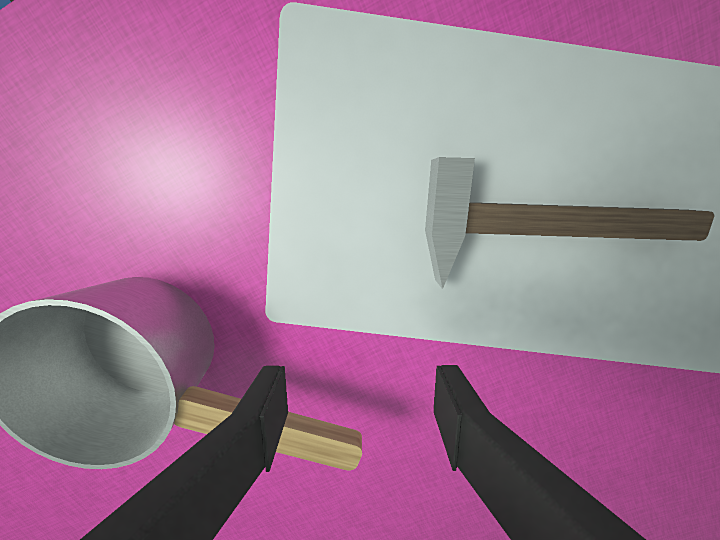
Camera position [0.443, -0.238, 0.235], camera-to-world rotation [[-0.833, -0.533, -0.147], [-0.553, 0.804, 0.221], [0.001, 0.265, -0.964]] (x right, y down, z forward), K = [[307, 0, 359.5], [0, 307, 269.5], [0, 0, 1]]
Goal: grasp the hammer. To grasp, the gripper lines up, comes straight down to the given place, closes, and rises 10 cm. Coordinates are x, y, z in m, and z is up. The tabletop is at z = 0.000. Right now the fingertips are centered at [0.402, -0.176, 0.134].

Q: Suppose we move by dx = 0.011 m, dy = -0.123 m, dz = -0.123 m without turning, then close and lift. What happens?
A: The fingers miss it, and close on air.

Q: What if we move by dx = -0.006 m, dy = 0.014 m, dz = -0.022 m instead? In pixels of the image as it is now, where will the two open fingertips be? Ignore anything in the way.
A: [294, 386] and [415, 385]

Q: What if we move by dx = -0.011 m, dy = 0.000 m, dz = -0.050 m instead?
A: [326, 340] and [429, 339]
